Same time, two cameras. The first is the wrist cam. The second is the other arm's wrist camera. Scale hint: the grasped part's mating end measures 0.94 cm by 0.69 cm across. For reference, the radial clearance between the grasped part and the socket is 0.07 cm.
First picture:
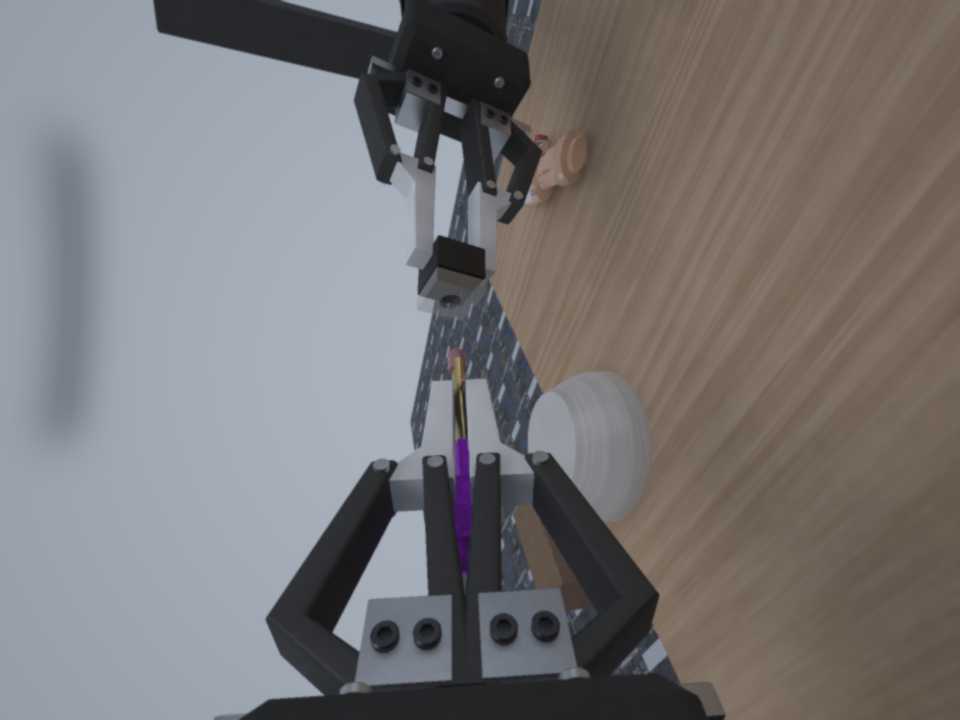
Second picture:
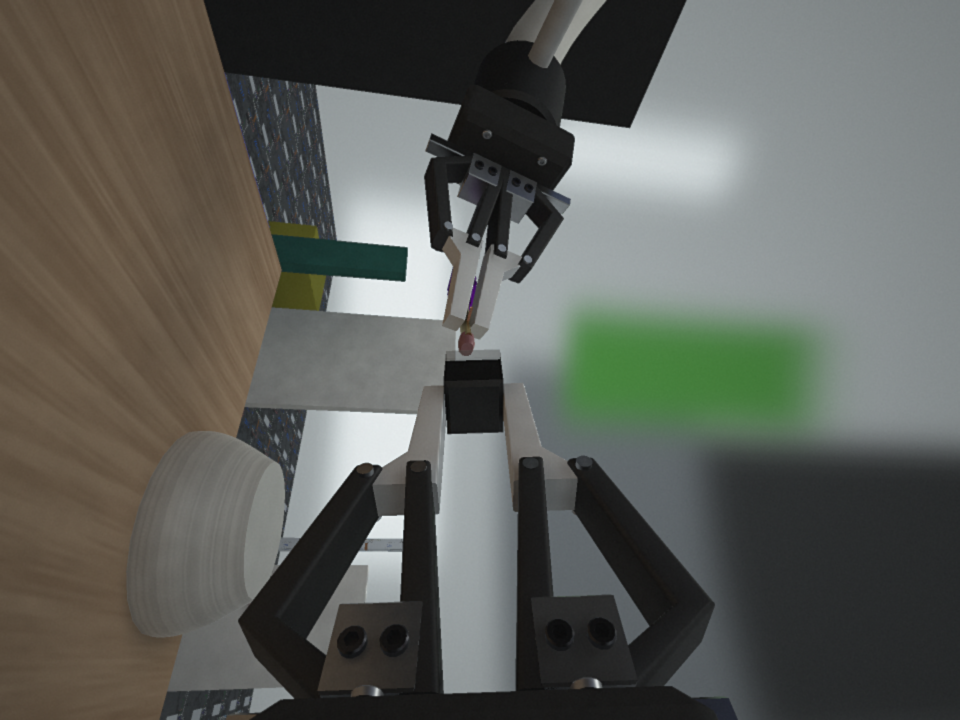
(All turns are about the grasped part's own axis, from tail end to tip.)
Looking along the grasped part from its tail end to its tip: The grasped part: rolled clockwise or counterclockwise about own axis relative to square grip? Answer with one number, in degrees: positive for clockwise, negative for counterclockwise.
9

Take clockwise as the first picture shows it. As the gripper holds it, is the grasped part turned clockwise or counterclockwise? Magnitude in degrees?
clockwise, 9°
